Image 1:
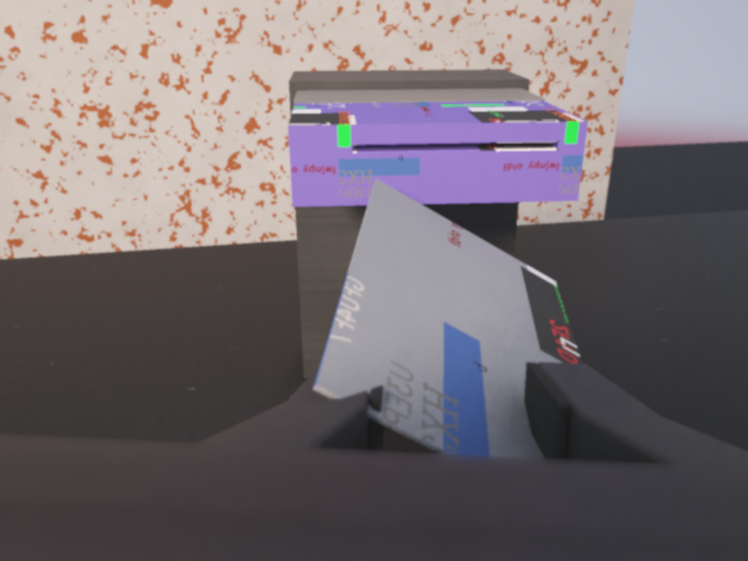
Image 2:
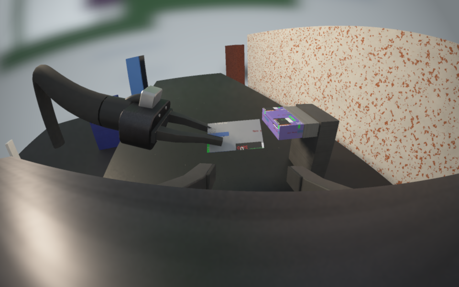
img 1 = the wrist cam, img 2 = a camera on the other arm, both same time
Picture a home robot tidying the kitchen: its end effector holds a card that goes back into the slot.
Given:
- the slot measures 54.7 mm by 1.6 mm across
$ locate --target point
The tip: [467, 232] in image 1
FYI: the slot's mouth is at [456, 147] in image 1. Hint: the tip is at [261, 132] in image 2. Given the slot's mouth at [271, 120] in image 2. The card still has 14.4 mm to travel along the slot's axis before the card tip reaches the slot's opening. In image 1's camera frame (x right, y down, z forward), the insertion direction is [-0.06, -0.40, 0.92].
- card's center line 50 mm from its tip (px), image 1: [475, 336]
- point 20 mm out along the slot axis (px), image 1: [472, 164]
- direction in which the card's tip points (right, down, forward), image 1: [0.10, -0.46, 0.88]
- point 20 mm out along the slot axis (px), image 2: [258, 121]
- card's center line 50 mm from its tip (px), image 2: [229, 135]
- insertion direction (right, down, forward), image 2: [0.99, -0.10, 0.11]
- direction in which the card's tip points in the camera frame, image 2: [0.99, -0.08, -0.06]
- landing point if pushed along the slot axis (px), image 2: [270, 132]
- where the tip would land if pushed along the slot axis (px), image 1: [456, 215]

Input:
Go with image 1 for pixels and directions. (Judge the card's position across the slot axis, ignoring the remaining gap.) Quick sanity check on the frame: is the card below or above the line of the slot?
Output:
Below

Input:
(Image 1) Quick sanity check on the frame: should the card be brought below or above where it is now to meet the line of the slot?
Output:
Above

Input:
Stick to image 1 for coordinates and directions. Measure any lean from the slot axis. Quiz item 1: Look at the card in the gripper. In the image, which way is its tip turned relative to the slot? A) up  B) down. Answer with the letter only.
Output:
A

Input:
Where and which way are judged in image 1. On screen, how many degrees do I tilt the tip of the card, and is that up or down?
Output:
4°, down

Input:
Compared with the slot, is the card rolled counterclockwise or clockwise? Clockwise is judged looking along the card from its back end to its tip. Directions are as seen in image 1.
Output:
clockwise

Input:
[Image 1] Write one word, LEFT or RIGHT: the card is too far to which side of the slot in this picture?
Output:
RIGHT

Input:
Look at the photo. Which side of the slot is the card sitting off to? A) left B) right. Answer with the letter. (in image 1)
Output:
B

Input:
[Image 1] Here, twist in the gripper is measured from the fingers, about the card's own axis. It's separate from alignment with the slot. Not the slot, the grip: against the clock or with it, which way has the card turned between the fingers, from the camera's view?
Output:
with

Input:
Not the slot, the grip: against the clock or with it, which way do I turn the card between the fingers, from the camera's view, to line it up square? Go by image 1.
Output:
against

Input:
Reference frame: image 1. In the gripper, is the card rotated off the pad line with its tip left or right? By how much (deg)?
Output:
right, 2°

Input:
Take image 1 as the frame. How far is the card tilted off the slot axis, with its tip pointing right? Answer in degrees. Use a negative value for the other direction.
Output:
+9

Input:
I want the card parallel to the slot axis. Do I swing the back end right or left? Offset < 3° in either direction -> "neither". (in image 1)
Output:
right
